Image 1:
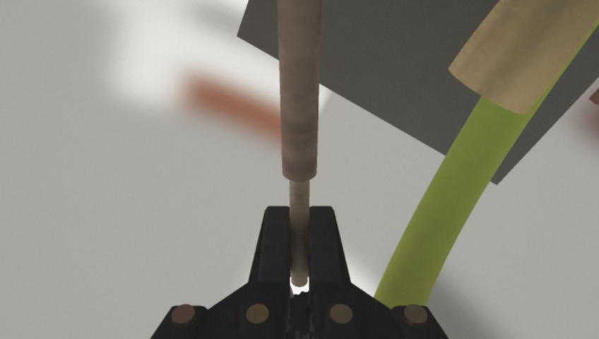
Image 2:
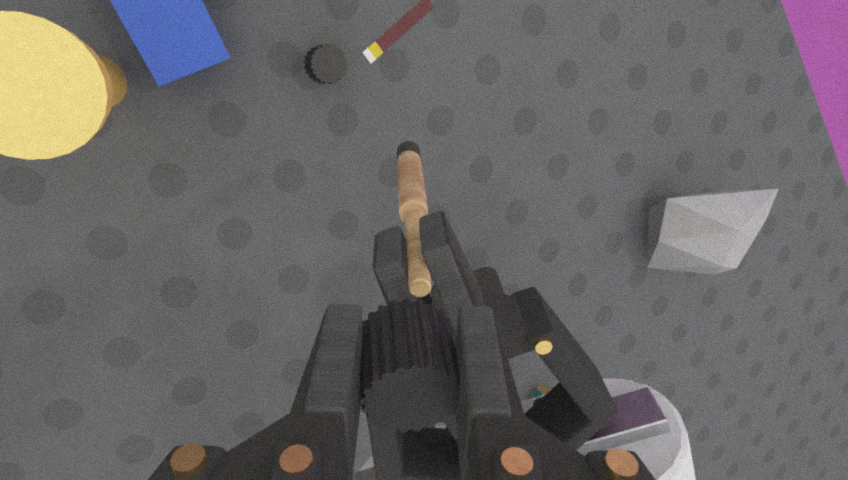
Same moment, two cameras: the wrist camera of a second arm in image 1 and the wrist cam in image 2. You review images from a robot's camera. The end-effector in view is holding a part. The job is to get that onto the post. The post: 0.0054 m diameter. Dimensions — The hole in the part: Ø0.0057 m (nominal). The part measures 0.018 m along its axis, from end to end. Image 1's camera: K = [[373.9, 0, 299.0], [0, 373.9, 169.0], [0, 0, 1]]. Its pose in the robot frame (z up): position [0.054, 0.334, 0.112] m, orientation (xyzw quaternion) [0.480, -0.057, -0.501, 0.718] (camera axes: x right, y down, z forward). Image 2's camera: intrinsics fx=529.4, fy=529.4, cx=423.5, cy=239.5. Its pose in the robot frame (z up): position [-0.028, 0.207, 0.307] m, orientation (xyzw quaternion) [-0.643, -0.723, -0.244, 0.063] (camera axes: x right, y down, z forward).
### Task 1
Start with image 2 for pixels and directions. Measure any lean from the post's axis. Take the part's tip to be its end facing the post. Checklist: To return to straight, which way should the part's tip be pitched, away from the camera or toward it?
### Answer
The tip should be pitched 7° away from the camera.
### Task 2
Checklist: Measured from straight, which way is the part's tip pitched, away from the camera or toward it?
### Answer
The tip is pitched 7° toward the camera.
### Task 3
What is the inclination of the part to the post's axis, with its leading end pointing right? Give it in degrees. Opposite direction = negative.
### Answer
-3
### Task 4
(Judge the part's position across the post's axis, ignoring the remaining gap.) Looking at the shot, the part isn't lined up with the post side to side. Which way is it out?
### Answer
Left
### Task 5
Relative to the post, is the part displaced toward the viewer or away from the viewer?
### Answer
Away from the viewer
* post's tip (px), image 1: (299, 281)
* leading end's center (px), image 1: (313, 311)
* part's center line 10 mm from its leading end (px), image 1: (312, 333)
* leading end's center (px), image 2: (405, 332)
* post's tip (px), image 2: (420, 288)
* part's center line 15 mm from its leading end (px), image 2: (411, 387)
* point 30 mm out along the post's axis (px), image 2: (427, 379)
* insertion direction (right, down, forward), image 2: [-0.06, -0.49, 0.87]
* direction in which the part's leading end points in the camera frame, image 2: [-0.11, -0.58, 0.80]
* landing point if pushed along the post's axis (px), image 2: (403, 298)
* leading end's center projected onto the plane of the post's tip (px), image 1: (314, 284)
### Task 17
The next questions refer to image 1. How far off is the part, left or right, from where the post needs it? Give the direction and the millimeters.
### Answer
5 mm right
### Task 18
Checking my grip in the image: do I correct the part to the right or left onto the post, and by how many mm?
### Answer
Left, 5 mm
